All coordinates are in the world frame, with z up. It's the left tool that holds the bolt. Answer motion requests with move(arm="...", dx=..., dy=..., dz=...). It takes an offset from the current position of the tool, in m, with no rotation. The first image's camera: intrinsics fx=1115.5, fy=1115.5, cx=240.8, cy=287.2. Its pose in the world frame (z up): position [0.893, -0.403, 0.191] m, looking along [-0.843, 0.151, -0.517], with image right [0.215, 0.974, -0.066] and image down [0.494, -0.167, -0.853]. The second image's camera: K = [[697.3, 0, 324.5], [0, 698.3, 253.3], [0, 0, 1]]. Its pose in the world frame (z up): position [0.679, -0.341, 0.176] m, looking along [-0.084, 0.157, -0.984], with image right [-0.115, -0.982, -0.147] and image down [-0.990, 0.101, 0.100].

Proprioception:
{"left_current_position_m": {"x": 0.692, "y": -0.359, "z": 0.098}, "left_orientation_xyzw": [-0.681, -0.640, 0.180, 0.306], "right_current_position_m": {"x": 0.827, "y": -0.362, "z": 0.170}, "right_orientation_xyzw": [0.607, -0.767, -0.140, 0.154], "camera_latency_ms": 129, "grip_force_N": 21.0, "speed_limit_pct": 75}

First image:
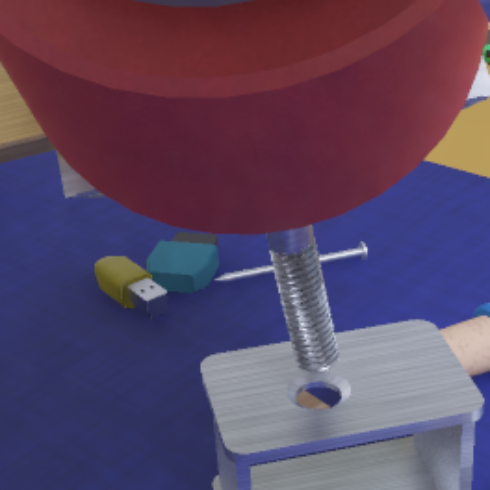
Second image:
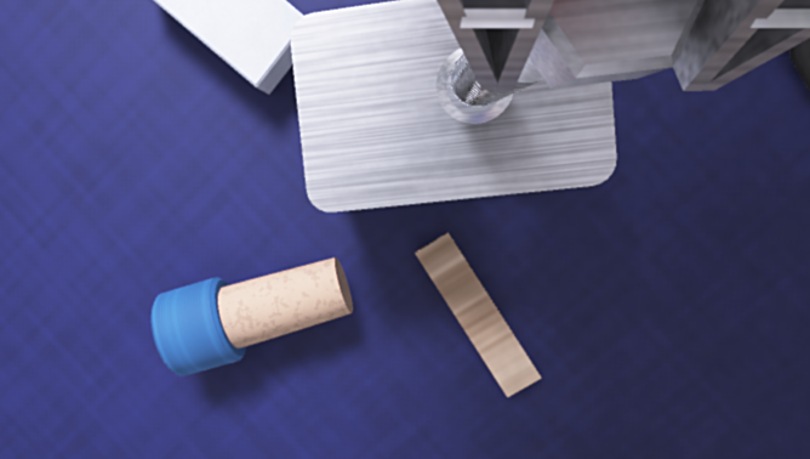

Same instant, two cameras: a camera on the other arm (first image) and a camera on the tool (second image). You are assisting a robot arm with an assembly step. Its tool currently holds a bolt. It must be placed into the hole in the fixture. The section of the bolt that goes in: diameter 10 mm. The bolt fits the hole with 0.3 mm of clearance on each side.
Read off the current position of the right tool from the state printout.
{"x": 0.827, "y": -0.362, "z": 0.170}
